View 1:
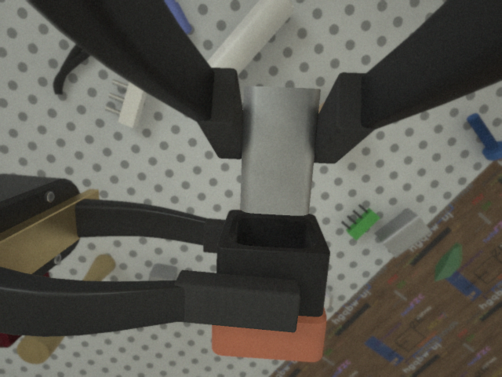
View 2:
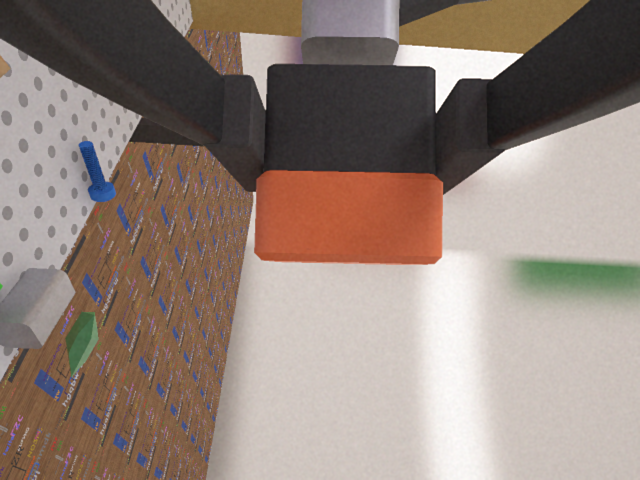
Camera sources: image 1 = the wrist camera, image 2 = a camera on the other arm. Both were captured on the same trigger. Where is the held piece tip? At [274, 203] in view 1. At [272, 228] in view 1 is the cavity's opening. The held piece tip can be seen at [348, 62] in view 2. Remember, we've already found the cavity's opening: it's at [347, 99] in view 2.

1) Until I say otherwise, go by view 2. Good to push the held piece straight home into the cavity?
Yes. It's lined up and straight, so slide it straight in.
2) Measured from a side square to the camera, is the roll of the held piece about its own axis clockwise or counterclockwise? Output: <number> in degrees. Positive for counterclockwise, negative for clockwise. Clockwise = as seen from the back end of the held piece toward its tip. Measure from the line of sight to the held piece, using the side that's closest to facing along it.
+3
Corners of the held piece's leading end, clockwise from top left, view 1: [244, 192], [302, 195], [310, 216], [239, 212]
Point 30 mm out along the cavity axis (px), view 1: [277, 152]
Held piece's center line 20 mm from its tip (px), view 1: [277, 151]
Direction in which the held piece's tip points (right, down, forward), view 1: [-0.04, 0.96, 0.27]
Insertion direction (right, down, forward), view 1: [-0.04, 0.96, 0.27]
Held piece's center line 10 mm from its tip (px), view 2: [348, 27]
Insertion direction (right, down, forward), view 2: [-0.02, 1.00, -0.07]
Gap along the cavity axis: 10.4 mm
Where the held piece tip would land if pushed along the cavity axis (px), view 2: [347, 99]
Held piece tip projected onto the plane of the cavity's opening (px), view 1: [272, 228]
